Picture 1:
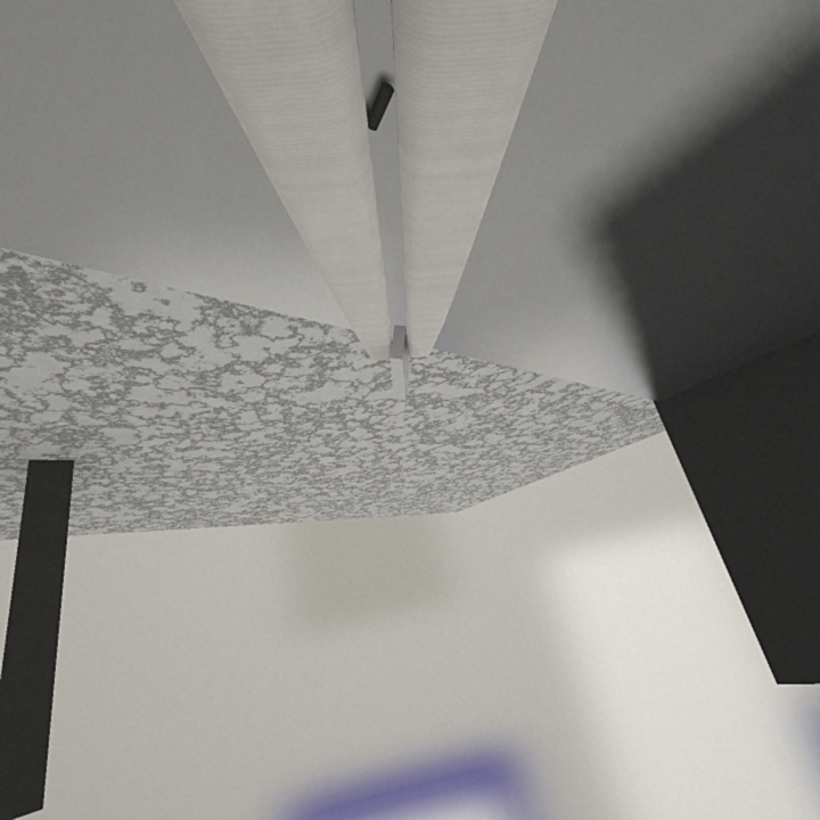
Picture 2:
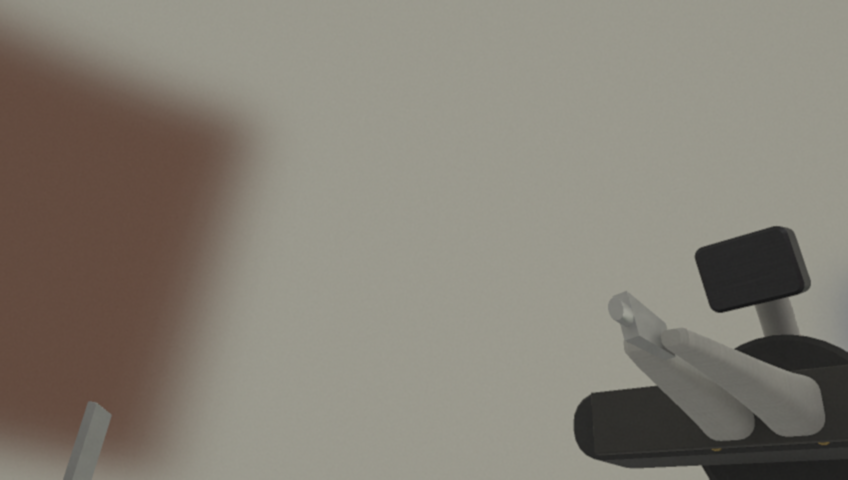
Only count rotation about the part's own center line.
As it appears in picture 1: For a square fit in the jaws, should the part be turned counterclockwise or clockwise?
counterclockwise
